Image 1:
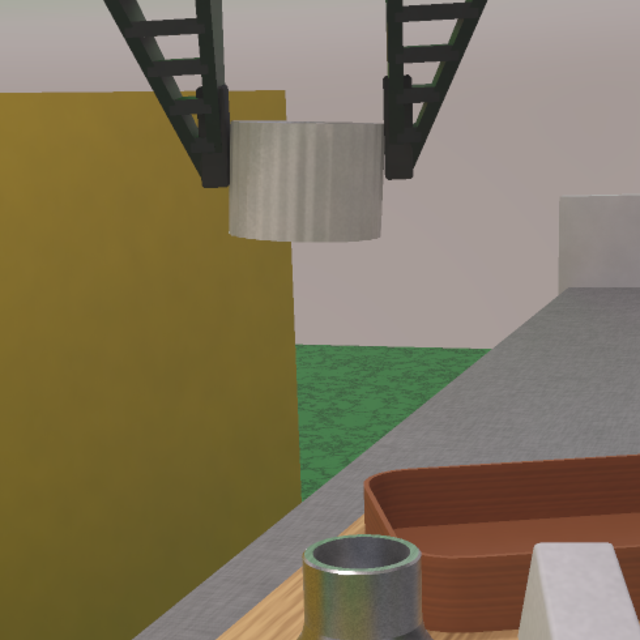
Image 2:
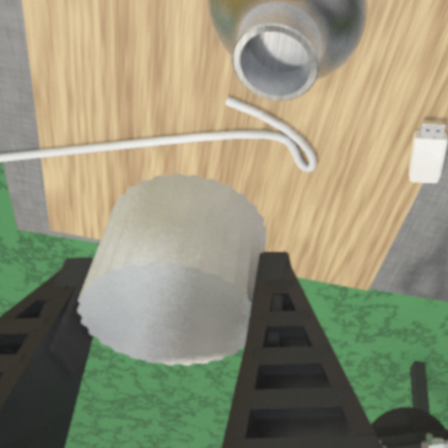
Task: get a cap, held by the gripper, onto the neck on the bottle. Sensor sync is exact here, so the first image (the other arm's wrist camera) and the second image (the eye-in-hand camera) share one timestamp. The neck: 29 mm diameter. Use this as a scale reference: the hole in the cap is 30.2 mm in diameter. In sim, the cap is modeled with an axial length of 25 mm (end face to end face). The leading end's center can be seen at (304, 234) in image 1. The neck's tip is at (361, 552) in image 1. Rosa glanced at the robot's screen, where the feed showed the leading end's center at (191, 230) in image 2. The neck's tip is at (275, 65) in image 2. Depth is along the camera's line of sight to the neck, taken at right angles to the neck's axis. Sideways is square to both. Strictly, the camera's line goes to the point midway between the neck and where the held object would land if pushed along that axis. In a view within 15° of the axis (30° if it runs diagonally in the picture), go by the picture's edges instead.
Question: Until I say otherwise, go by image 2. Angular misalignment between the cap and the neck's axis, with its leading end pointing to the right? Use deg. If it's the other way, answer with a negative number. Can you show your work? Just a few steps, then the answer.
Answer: Leading end at (191, 230)
20 mm back along its center line: (176, 299)
If it were straight, that would be at (169, 299)
The difference has a component of 6.2 px to the right
At about 5.04 px/mm, that's 6.2 / 5.04 = 1.2 mm
Its back end leans asin(1.2 / 20) = 3° that way, so its leading end points to the left
=> -3
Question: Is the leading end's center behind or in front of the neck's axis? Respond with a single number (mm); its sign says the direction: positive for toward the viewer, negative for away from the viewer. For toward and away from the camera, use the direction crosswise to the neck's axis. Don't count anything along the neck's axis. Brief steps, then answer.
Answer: Image 2: leading end at (191, 230), neck at (275, 65)
Image 1: leading end at (304, 234), neck at (361, 552)
Let g be the gap along the axis, d the offset away from image 2's camera, and s the offset to the right in image 2
s ≈ -10.1 mm
In image 2 it looks 41.8 mm out along the axis: 0.5 g + 0.86 d + 0.05 s = 41.8
In image 1 it looks 73.0 mm out along the axis: 0.95 g - 0.3 d - 0.13 s = 73.0
Solving: g = 76.9 mm, d = 4.5 mm
=> -4.5
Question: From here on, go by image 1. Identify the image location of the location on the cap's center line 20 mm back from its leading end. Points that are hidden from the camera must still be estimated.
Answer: (307, 145)
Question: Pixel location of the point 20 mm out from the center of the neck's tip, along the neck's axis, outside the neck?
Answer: (359, 473)
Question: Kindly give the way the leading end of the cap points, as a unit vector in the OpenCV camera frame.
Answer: [-0.02, 0.97, 0.26]
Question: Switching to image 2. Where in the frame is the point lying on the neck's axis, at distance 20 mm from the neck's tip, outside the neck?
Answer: (268, 97)
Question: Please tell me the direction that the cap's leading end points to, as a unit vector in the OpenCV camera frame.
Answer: [-0.08, -0.69, 0.72]
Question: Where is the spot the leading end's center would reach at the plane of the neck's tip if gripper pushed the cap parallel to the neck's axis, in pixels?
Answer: (243, 66)
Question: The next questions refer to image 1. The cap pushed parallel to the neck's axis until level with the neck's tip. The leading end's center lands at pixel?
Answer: (316, 552)
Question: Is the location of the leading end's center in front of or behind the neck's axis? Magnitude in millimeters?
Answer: behind, 0.4 mm
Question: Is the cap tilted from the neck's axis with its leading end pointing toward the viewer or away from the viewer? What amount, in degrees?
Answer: 0 degrees
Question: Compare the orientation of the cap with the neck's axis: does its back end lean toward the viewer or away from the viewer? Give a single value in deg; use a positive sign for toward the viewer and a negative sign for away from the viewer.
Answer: 0
